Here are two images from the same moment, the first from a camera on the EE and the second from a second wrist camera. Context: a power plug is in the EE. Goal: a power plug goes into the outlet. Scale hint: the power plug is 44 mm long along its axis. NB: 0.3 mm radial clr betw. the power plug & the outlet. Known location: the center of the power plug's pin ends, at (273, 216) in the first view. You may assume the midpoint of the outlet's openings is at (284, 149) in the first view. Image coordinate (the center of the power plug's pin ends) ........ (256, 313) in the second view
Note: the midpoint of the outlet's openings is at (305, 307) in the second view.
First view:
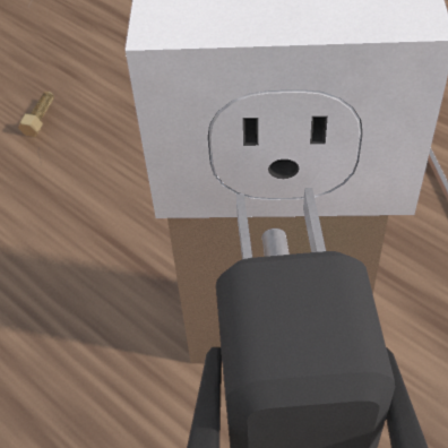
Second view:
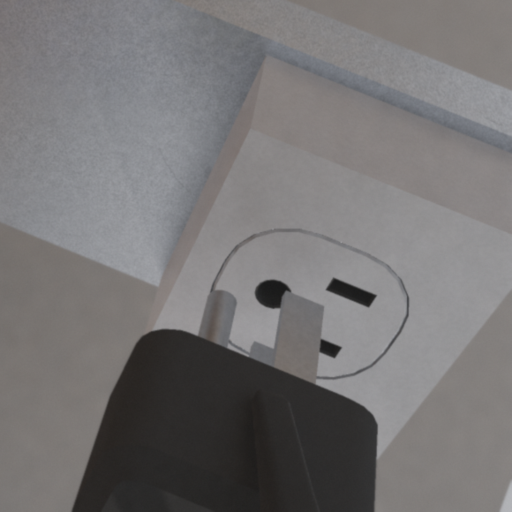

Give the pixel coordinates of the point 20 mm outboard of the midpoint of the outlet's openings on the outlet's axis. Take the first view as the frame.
(289, 234)

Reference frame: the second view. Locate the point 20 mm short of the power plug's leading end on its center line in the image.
(238, 409)

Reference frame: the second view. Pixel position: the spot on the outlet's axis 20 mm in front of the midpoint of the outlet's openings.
(298, 390)

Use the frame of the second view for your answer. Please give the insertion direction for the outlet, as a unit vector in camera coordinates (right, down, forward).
[0.24, -0.53, 0.82]

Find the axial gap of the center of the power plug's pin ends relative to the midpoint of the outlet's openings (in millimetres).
9.4

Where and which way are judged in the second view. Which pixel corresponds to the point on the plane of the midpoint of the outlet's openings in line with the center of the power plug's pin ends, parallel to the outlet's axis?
(262, 277)

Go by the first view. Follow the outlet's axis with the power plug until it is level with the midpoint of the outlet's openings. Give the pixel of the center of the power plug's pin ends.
(272, 178)

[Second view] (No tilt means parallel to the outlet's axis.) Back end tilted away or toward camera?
away

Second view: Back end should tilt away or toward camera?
toward

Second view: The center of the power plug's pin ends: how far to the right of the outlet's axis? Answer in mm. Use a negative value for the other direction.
-7.7

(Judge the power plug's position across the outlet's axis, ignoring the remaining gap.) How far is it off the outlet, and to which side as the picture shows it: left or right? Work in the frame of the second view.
7.7 mm to the left

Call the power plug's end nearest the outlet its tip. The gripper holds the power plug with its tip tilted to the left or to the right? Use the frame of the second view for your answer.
The tip is tilted to the right.

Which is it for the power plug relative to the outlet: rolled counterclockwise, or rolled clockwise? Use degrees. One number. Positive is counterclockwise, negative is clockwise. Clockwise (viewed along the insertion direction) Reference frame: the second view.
0

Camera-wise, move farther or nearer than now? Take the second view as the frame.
Farther

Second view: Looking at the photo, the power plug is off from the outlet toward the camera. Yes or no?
Yes
